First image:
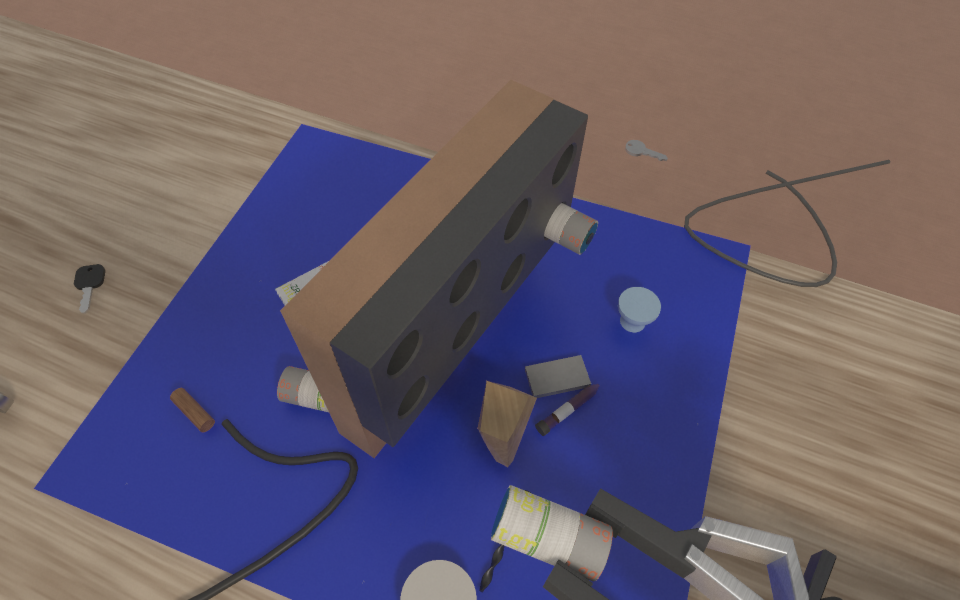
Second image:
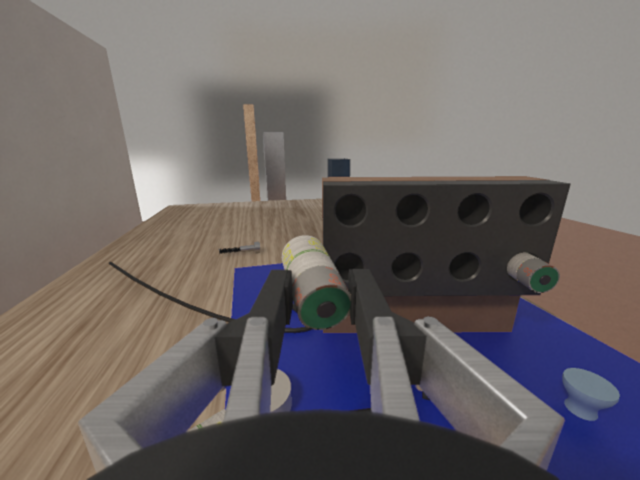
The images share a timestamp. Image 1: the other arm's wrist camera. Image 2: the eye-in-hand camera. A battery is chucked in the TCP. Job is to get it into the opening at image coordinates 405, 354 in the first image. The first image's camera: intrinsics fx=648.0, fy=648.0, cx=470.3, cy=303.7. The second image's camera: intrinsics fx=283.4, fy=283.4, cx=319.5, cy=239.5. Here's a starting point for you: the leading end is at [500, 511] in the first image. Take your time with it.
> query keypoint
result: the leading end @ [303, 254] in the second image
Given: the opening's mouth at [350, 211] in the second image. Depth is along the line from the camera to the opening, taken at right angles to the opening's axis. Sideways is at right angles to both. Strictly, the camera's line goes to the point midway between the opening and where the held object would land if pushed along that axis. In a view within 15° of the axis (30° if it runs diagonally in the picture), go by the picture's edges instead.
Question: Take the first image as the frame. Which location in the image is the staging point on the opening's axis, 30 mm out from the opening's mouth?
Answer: [452, 384]
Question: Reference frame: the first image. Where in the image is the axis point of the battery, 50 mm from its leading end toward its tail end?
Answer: [602, 553]
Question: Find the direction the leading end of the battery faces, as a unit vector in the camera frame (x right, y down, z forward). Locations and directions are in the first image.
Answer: [-0.93, -0.36, 0.05]
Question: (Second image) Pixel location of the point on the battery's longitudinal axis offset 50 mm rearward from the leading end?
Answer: [326, 308]
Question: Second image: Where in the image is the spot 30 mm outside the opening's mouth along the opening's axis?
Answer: [354, 219]
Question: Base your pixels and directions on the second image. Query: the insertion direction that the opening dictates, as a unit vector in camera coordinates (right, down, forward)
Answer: [0.00, -0.32, 0.95]
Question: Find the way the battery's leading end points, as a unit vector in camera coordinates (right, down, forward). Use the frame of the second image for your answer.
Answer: [-0.26, -0.45, 0.86]
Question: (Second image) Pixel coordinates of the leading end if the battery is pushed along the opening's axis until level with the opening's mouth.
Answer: [308, 219]
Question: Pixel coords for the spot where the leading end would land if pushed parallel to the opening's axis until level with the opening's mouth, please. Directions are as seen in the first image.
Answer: [361, 415]
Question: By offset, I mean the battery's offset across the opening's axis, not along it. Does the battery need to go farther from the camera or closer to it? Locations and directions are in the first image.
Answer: Farther from the camera, by 3.5 mm.
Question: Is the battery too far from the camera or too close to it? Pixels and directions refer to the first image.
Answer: Too close to the camera, by 3.5 mm.
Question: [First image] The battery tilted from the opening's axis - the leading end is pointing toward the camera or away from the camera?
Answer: Toward
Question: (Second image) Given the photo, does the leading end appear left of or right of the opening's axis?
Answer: Left
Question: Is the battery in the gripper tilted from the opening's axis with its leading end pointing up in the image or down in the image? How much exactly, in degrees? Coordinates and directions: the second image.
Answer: Up, 8.7°
